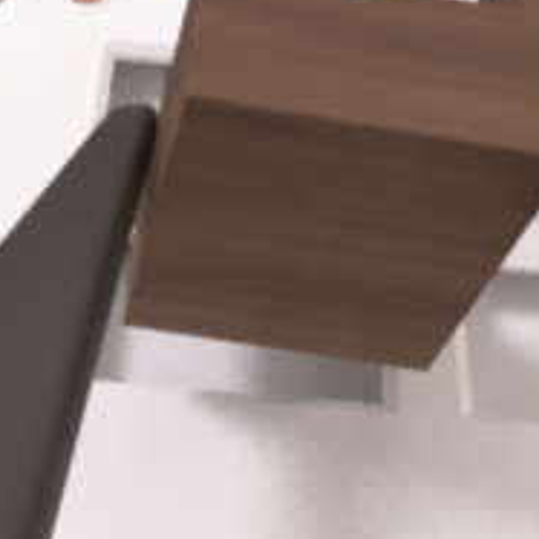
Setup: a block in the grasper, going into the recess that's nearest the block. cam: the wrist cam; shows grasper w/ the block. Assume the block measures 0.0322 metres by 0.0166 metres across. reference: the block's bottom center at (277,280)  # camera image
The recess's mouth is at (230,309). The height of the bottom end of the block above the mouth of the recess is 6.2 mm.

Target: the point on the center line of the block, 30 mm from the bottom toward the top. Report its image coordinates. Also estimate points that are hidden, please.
(353,109)
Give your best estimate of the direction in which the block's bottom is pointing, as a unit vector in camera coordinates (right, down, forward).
[-0.17, 0.65, 0.74]
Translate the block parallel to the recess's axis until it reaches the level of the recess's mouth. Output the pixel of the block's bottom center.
(272,308)
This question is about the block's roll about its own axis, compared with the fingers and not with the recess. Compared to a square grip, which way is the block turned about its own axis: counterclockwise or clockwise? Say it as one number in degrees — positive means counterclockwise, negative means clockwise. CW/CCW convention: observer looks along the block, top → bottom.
0
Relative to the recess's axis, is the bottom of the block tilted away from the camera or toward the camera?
toward
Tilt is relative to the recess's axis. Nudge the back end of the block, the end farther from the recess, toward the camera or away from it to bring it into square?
Toward the camera
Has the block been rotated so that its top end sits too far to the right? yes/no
yes
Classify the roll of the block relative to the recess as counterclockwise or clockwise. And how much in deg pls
0°
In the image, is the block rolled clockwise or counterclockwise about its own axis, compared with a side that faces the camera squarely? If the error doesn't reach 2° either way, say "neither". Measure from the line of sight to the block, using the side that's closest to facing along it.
counterclockwise
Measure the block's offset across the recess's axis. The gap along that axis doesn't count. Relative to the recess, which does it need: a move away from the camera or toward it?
toward
